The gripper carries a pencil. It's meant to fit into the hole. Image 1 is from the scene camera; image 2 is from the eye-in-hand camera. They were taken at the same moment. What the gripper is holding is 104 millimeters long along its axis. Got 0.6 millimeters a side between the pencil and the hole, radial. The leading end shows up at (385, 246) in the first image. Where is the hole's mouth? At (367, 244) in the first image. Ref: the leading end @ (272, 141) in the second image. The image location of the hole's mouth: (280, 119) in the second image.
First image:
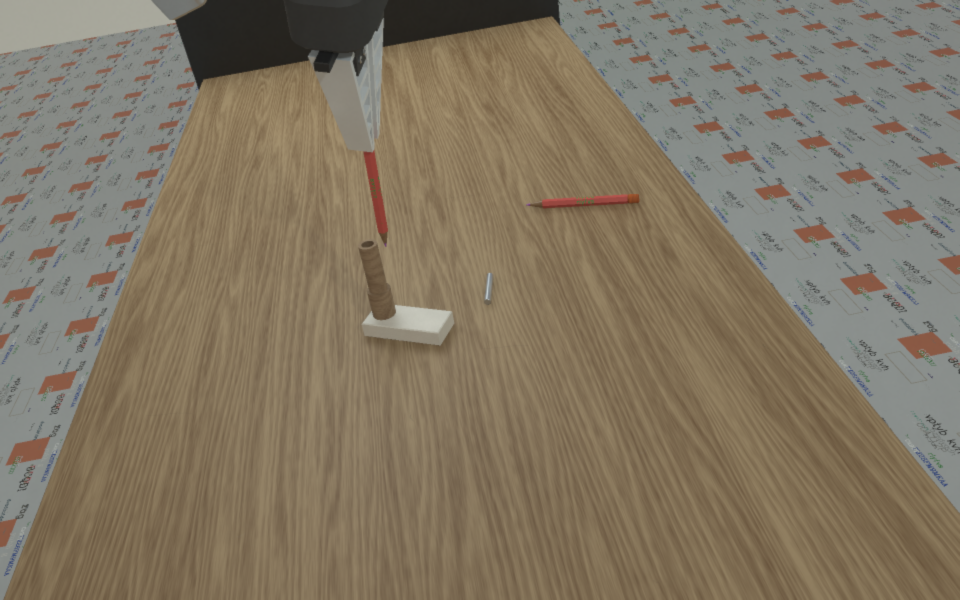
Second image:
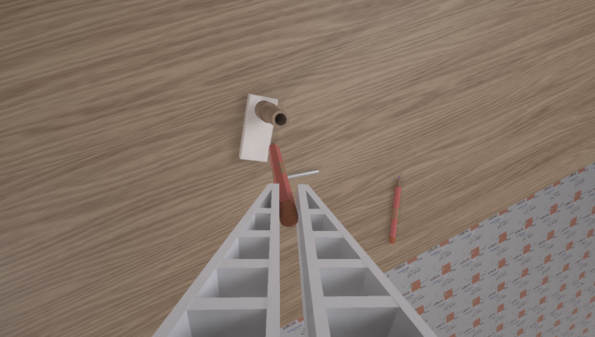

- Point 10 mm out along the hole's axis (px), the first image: (364, 232)
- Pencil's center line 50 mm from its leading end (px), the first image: (376, 191)
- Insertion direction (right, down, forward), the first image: [0.13, 0.81, 0.57]
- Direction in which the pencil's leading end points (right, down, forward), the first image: [0.05, 0.71, 0.70]
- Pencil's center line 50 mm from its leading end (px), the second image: (278, 168)
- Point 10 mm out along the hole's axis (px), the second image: (284, 121)
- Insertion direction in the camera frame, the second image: [-0.32, -0.31, 0.90]
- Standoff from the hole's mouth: 2.2 mm
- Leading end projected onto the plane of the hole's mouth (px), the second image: (271, 141)
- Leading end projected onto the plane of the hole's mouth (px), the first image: (386, 249)
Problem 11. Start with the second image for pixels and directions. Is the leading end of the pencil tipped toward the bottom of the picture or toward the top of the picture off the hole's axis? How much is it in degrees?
Up, 6 degrees
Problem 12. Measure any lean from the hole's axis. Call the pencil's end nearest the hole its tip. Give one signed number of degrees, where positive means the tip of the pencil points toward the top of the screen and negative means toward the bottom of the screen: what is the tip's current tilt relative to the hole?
6
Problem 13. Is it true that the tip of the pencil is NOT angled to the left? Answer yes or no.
yes
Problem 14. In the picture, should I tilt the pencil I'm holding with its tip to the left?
Yes
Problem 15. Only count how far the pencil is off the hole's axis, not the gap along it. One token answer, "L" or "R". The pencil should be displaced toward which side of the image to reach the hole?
R
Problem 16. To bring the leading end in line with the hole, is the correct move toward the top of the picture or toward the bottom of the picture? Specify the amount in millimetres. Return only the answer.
Up, 16.5 mm
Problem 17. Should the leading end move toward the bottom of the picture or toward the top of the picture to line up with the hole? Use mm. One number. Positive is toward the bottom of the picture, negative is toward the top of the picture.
-16.5
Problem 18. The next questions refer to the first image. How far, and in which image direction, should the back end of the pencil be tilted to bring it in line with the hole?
2° to the left
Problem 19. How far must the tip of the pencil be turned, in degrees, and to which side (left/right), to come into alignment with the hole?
2 degrees, right
